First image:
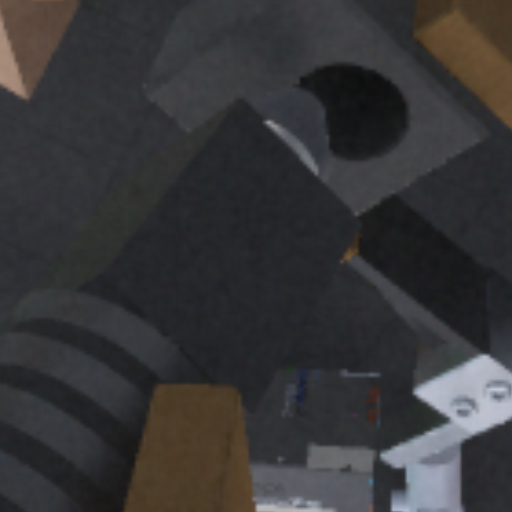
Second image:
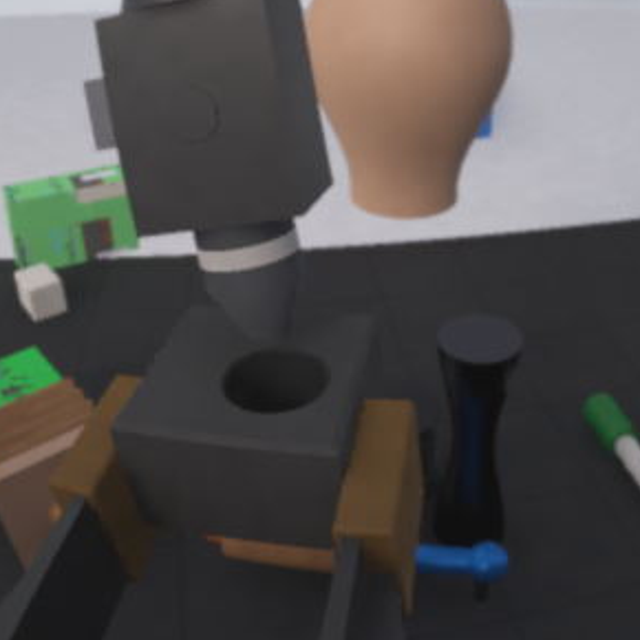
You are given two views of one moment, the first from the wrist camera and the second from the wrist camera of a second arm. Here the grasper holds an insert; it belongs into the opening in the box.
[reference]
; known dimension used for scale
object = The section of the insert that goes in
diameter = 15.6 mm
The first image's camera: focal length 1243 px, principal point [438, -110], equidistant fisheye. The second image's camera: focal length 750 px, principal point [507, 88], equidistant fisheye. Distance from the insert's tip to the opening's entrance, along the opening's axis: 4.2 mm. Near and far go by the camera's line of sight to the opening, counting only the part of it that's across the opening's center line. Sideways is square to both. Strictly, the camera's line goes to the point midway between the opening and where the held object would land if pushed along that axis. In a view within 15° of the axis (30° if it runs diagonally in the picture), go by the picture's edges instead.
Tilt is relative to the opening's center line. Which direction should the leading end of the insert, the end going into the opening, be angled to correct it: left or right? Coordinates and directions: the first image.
left
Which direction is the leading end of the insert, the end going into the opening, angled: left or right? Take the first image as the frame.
right
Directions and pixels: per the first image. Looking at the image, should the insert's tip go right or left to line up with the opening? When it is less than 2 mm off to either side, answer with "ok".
Right
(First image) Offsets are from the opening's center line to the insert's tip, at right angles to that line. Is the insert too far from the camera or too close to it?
Too close to the camera, by 2.0 mm.
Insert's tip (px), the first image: [302, 109]
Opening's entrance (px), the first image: [348, 113]
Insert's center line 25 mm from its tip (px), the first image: [218, 227]
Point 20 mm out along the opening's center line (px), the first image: [326, 210]
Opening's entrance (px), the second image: [275, 378]
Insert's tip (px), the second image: [270, 332]
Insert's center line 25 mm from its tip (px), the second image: [232, 176]
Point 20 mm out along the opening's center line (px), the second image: [255, 262]
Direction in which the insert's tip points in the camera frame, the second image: [0.16, 0.98, 0.09]
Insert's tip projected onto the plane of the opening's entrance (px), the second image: [274, 354]
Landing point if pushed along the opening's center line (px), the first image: [307, 90]
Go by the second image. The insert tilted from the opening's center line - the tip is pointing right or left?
Right
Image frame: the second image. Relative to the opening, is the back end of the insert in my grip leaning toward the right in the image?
No
